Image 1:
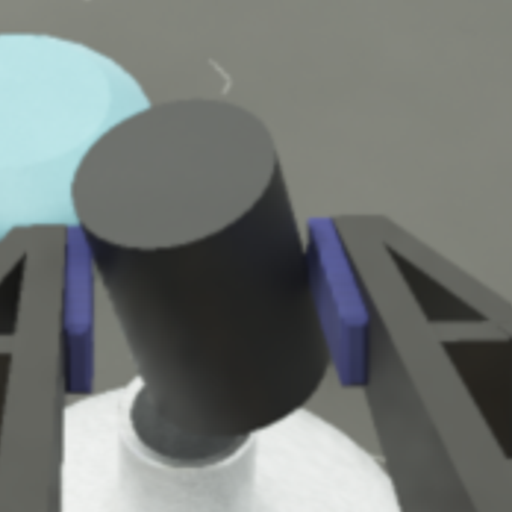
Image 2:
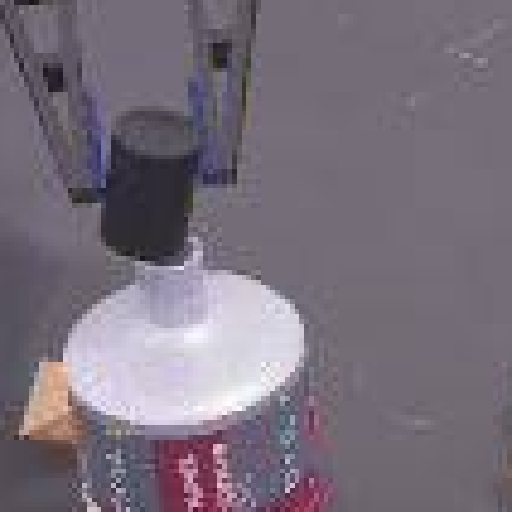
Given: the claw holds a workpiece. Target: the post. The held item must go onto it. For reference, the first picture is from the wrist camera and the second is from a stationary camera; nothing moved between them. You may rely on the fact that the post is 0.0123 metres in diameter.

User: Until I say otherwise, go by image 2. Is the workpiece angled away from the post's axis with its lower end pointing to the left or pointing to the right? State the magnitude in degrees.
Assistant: 14° left
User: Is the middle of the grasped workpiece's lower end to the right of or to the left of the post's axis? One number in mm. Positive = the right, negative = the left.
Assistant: -4
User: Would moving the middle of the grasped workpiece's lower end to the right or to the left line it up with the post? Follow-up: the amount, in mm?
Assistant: 4 mm right
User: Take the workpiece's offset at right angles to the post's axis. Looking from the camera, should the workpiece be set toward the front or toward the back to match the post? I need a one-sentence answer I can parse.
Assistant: It should be set toward the back.
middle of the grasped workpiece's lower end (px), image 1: (236, 361)
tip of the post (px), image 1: (187, 413)
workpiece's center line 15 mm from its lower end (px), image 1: (195, 241)
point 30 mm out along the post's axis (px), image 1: (190, 153)
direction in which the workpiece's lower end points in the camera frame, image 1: [0.25, 0.75, 0.60]
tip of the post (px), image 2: (168, 250)
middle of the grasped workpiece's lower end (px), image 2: (143, 236)
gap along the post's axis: 5 mm
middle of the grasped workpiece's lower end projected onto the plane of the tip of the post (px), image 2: (146, 257)
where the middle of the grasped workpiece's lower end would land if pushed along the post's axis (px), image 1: (234, 399)
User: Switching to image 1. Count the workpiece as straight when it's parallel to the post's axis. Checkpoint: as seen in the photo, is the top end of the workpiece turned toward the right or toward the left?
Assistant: left
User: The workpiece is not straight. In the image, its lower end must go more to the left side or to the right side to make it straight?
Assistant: left
